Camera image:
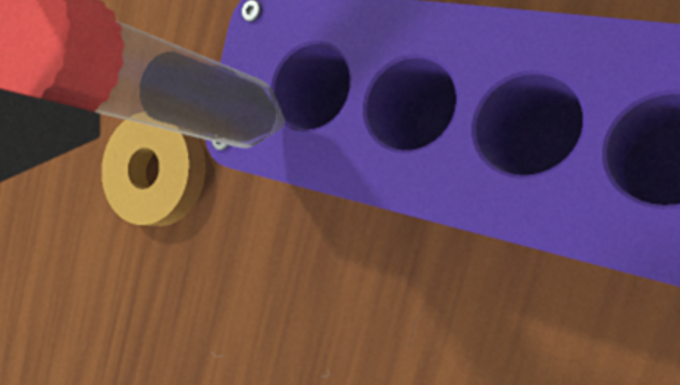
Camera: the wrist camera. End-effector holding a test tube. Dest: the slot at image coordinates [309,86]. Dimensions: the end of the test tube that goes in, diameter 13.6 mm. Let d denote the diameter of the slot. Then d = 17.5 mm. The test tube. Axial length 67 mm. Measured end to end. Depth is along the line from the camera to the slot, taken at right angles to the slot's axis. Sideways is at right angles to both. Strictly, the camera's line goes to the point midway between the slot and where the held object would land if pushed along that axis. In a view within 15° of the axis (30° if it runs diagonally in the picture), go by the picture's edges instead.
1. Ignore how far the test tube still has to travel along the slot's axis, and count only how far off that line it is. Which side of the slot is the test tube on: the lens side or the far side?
the far side

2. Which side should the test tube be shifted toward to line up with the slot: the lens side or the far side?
the lens side

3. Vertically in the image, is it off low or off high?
Low

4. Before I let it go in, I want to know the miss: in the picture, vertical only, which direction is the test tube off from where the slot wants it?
Down

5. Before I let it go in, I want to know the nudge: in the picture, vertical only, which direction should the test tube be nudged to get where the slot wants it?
Up
